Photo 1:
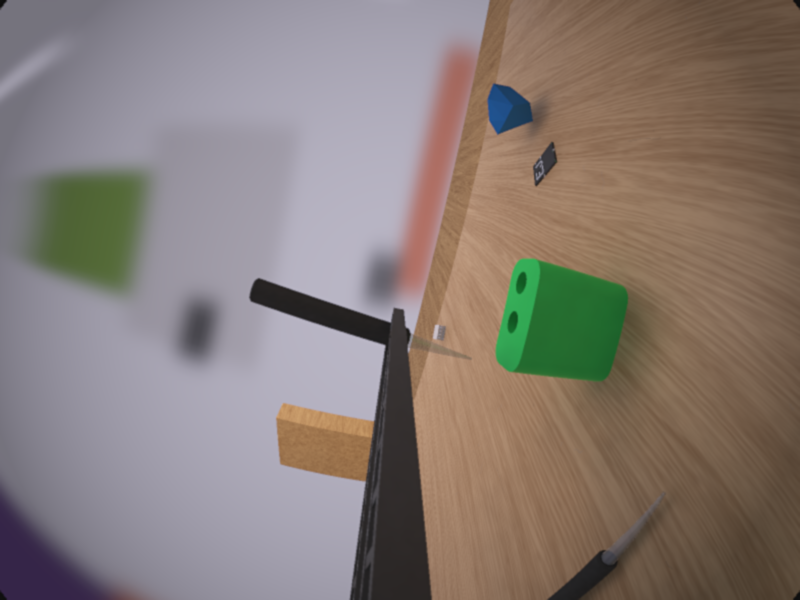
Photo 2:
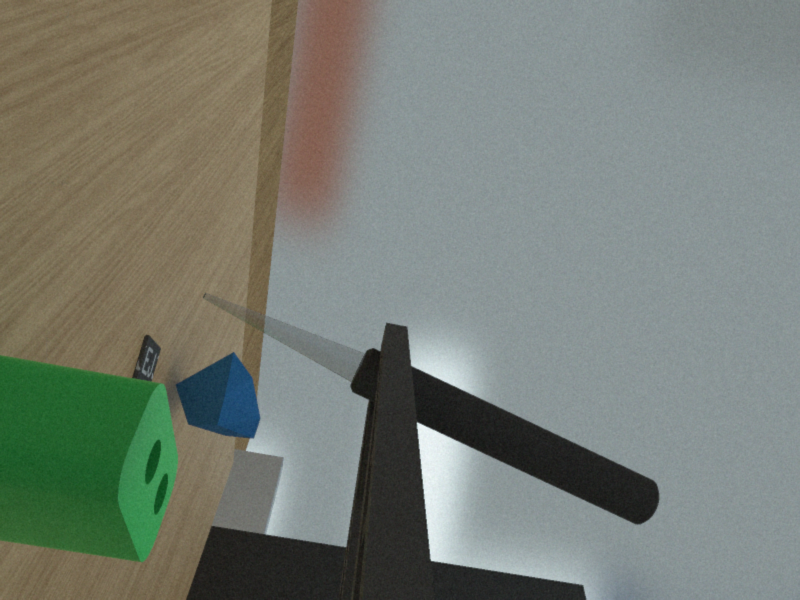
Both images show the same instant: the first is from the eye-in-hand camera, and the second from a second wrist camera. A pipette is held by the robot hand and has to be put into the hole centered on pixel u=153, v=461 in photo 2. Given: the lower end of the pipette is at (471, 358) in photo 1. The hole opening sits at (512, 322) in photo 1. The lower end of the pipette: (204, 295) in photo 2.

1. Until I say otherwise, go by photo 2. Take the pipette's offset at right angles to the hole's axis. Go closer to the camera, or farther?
Farther.

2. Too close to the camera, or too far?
Too close.

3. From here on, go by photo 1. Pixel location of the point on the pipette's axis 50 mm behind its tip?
(380, 331)

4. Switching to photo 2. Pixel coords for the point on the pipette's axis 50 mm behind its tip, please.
(411, 392)

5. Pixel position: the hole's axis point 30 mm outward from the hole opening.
(289, 484)

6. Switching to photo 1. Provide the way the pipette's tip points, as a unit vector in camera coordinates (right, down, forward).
[0.90, 0.32, 0.29]

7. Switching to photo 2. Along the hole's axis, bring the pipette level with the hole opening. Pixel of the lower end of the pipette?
(184, 291)

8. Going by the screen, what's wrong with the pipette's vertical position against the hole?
It's high

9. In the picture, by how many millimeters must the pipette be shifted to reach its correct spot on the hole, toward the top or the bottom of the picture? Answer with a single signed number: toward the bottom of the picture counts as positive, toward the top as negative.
+37 mm

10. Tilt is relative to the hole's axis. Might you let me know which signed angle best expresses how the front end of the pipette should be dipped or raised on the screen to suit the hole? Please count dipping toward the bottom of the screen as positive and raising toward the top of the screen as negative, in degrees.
+15°

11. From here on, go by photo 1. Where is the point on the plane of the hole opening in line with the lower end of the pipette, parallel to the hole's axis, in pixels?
(479, 360)

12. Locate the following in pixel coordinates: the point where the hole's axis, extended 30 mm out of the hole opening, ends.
(445, 309)

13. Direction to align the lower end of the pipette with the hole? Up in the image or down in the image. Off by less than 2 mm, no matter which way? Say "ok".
up
